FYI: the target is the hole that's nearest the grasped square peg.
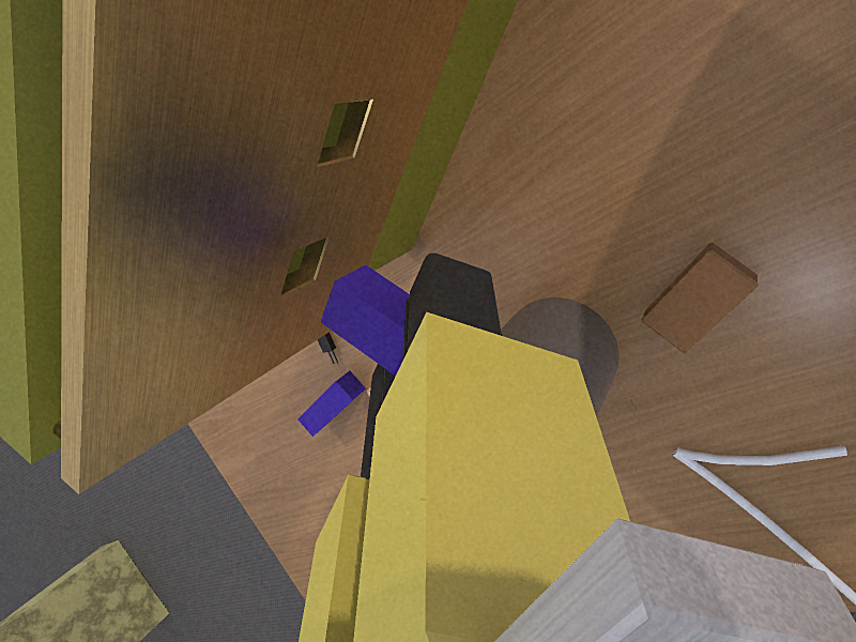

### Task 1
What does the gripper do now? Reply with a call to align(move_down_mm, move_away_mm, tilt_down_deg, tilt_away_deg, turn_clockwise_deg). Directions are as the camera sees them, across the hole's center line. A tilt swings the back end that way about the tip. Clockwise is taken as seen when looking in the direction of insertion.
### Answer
align(0.0, -0.1, 0, 0, 0)

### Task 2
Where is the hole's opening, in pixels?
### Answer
x=305, y=266

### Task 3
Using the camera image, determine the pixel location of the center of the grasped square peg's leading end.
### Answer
x=342, y=292

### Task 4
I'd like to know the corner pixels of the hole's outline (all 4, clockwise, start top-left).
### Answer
x=293, y=252, x=328, y=238, x=314, y=279, x=281, y=296

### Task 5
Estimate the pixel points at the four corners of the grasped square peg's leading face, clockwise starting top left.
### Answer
x=333, y=280, x=364, y=264, x=349, y=303, x=319, y=321

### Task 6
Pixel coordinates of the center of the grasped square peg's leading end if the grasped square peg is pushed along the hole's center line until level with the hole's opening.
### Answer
x=305, y=266

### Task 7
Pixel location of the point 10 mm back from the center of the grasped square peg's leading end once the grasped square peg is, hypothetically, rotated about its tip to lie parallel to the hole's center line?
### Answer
x=376, y=316
